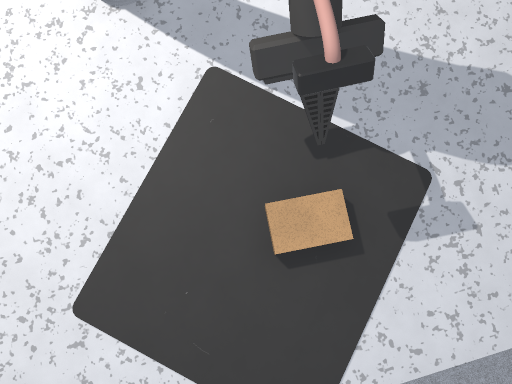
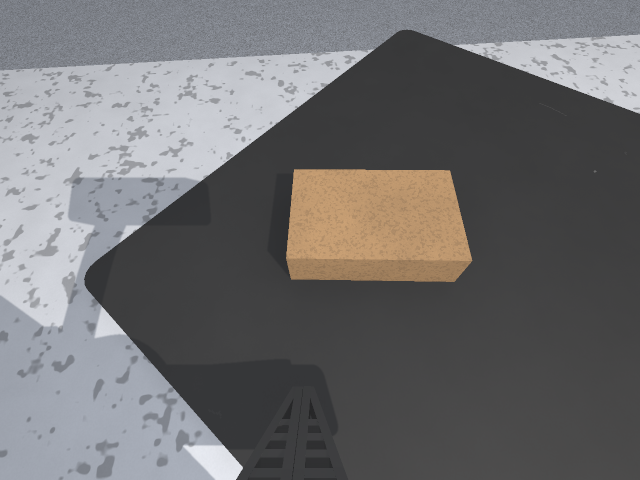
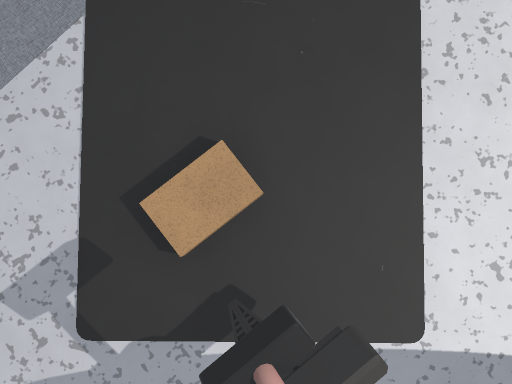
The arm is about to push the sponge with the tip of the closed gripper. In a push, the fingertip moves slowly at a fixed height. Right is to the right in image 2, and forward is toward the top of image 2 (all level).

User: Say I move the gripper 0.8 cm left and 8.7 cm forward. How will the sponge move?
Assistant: It slides, and turns clockwise by about 20° (seen from above).
